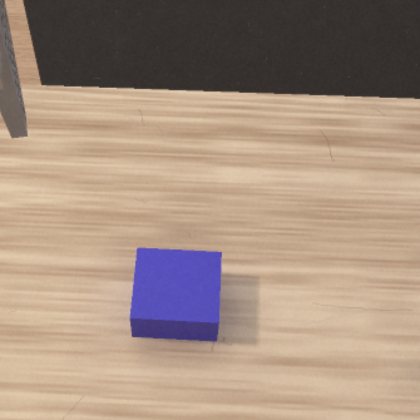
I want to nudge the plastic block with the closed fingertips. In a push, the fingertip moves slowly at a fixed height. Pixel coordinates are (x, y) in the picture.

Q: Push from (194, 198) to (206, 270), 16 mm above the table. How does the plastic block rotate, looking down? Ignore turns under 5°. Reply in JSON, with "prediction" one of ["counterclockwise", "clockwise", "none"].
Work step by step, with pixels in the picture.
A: In the picture, it goes mostly down.
The center of mass is at (176, 294). Projected to the push's height, it's at (176, 289).
The push's line passes right of the center of mass.
Pushing down, right of the center of mass, turns it clockwise.
Answer: {"prediction": "clockwise"}
